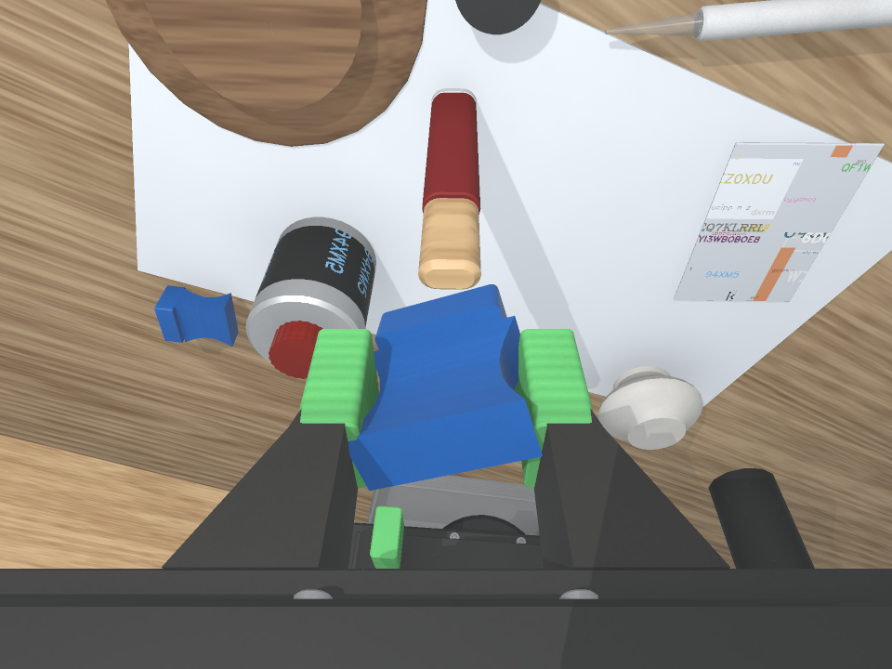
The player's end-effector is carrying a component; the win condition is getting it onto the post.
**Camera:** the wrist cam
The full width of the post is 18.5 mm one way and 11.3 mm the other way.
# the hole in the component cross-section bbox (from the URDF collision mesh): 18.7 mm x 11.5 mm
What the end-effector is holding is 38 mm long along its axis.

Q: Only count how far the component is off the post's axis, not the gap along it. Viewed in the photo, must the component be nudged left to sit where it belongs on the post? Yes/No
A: Yes
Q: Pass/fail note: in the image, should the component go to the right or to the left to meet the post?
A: To the left
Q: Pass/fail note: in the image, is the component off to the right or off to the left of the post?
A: Off to the right
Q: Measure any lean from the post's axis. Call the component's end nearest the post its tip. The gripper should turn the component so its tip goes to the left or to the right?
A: So the tip goes to the left.
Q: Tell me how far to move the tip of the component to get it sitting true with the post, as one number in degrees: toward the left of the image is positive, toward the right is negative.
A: 2°
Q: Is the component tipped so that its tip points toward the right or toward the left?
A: Its tip points toward the right.
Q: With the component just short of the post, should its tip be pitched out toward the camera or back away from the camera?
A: Out toward the camera
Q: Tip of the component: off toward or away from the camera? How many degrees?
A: Away, 14°
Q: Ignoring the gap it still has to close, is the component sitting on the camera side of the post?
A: Yes
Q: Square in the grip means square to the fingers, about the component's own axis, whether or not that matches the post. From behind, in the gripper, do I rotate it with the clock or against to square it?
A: with
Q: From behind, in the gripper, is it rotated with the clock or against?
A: against
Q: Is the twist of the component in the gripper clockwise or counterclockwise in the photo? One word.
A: counterclockwise
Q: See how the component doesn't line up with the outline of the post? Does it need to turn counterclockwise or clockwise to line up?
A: clockwise
